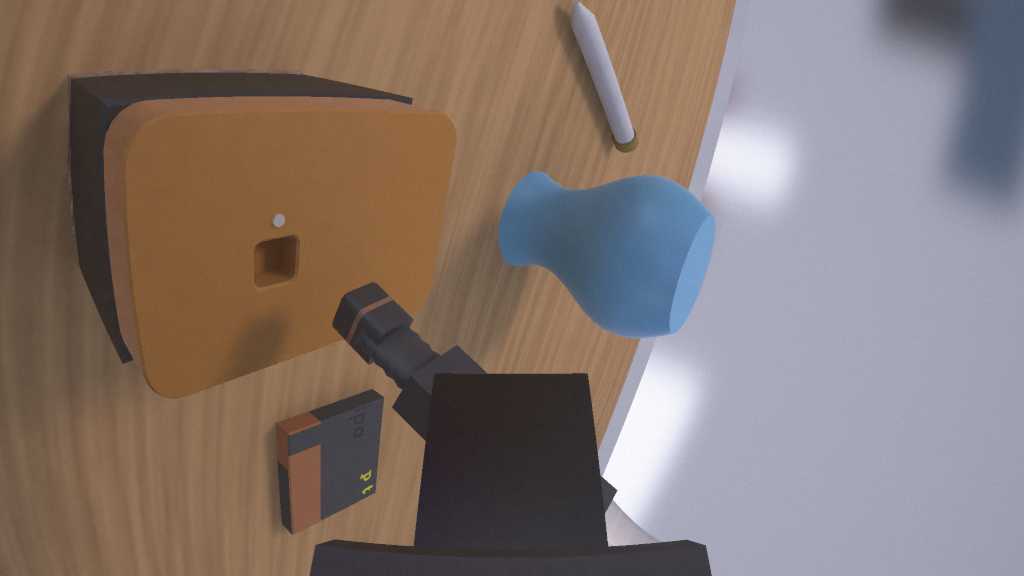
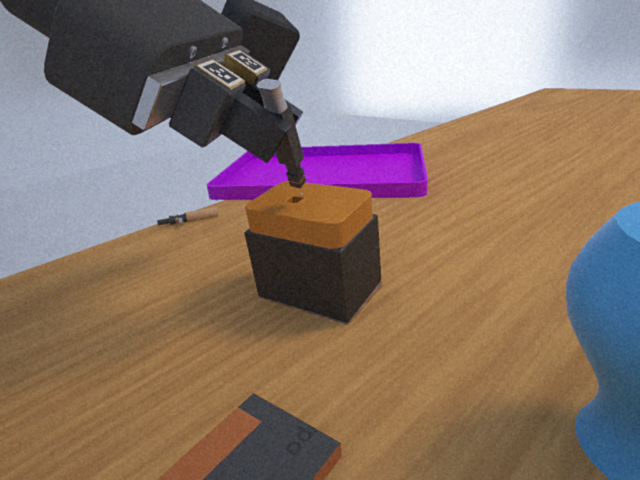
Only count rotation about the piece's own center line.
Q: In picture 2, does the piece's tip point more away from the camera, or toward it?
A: away
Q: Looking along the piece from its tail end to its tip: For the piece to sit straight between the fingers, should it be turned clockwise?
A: no
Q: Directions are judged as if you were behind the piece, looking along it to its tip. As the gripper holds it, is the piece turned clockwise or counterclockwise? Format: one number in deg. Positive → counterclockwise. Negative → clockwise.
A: -19.9
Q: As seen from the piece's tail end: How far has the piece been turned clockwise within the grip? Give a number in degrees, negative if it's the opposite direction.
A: 19.9
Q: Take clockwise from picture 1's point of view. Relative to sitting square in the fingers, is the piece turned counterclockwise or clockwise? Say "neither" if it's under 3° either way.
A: clockwise
